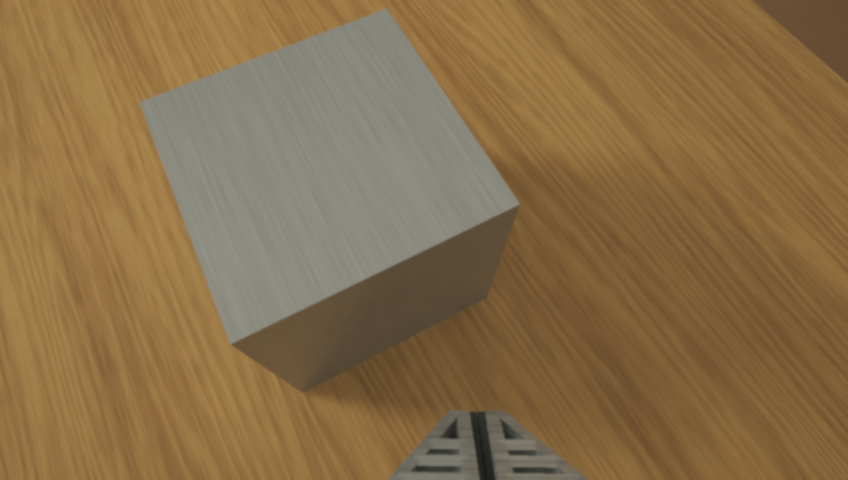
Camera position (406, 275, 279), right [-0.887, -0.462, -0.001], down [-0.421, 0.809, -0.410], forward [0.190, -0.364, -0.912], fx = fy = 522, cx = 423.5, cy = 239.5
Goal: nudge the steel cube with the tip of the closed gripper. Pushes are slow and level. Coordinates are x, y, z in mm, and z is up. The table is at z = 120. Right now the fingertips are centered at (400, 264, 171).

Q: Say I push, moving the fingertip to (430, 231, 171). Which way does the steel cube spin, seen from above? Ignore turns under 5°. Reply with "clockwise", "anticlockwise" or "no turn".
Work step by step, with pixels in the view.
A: The push goes from (476, 429) to (418, 231).
In the view, it goes mostly up.
The center of mass is at (341, 215). Projected to the push's height, it's at (329, 179).
The push's line passes right of the center of mass.
Pushing up, right of the center of mass, turns it counterclockwise.
Answer: anticlockwise

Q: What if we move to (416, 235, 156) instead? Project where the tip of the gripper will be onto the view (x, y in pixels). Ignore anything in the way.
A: (462, 293)

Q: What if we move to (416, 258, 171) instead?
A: (416, 366)
